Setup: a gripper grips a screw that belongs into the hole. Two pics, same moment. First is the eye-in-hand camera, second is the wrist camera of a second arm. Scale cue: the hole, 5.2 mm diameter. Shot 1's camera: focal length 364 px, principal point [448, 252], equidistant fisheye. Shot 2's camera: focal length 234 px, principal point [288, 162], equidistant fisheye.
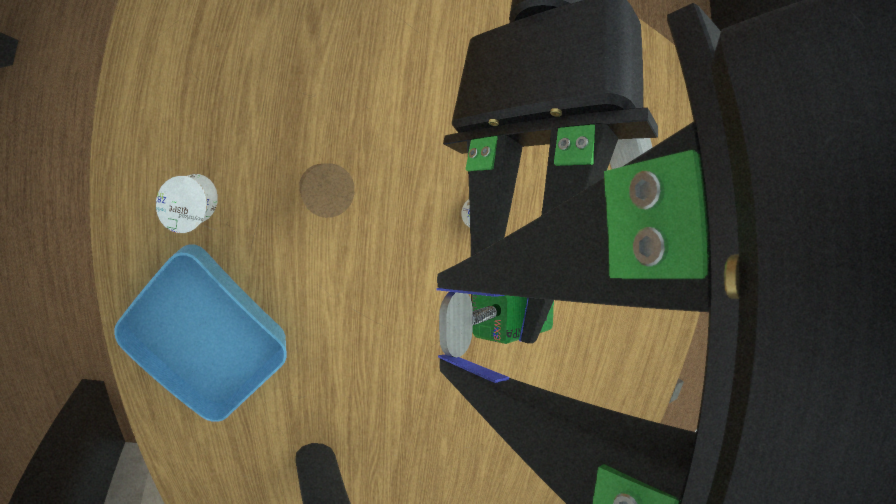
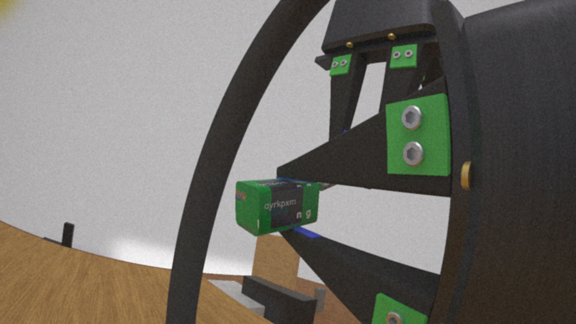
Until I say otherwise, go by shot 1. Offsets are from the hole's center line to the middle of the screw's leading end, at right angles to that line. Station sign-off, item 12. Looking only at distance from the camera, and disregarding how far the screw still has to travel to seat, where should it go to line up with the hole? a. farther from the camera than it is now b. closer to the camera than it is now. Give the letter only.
a

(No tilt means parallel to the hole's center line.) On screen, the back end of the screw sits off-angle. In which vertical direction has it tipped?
Down

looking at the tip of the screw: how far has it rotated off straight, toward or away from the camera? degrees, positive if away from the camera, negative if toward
+10.2°

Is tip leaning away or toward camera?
away

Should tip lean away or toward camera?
toward
